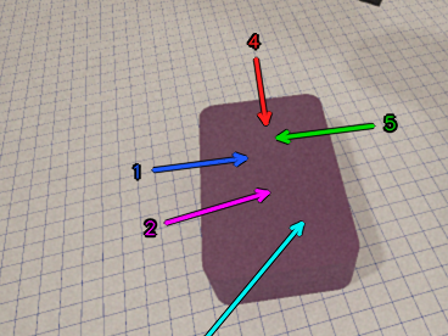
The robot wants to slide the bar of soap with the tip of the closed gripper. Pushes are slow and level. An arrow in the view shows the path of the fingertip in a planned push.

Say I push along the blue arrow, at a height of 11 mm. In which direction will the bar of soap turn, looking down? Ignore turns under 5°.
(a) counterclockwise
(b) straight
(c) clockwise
c
